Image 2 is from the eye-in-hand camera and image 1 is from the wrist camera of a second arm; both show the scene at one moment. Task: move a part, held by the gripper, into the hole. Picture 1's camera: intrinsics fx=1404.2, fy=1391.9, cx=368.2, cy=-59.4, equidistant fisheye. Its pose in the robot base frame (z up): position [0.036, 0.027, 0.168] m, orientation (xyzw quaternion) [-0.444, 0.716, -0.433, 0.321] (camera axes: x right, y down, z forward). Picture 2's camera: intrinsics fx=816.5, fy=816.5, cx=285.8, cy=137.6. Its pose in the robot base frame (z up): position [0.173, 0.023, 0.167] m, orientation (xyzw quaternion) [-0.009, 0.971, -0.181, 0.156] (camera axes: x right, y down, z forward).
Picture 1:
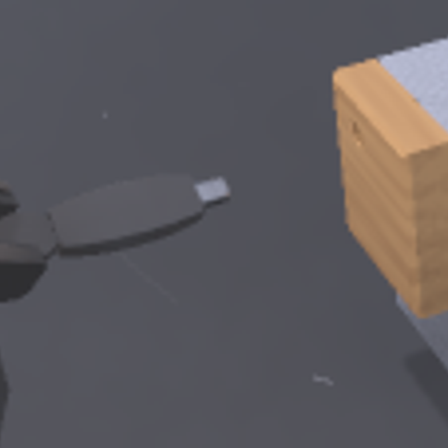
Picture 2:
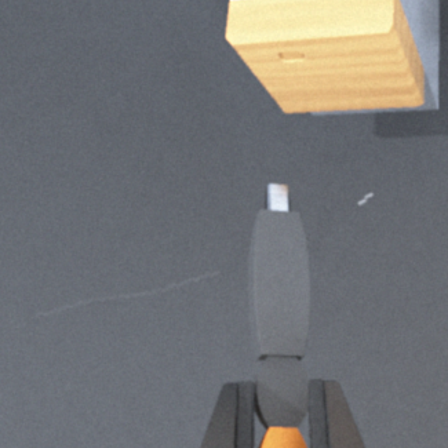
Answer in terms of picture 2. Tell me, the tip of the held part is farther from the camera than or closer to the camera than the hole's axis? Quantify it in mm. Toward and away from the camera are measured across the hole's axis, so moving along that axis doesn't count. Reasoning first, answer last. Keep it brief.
Picture 2: tip at [277, 187], hole at [291, 56]
Picture 1: tip at [224, 189], hole at [356, 134]
Let g be the gap along the axis, d the offset away from picture 2's camera, and s the offset to the right in picture 2
s ≈ -0.6 mm
In picture 2 it looks 22.4 mm out along the axis: 0.9 g + 0.44 d = 22.4
In picture 1 it looks 2.5 mm across the axis (down is positive): 0.59 d + 0.81 s = 2.5
Solving: g = 22.4 mm, d = 5.1 mm
So: farther, 5.1 mm

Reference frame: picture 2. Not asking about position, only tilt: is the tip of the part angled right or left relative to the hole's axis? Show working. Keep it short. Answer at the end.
Tip at [277, 187]
30 mm back along its center line: [280, 364]
If it were straight, that would be at [262, 369]
The difference has a component of 17.5 px right
At about 6.43 px/mm, that's 17.5 / 6.43 = 2.7 mm
Its tail end leans asin(2.7 / 30) = 5° that way, so its tip points left
So: left

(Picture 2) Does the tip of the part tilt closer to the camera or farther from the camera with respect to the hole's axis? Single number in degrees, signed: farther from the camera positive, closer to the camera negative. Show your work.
If it were straight, the part would be seen about 73° from end-on
It's seen about 64° from end-on
Its tail end leans 73 - 64 = 9° closer to the camera, so its tip points farther from the camera
So: 9
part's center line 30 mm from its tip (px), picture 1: [47, 235]
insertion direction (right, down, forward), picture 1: [0.91, -0.23, 0.34]
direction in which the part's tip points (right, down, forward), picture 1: [0.85, -0.17, 0.50]
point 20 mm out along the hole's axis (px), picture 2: [282, 165]
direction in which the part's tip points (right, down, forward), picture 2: [-0.02, -0.87, 0.49]
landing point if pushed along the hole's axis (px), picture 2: [287, 68]
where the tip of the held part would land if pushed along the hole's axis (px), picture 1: [353, 151]

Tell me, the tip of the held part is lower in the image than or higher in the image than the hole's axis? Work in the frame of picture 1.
lower

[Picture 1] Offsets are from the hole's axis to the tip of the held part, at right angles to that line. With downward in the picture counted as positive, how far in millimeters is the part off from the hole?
+2.5 mm
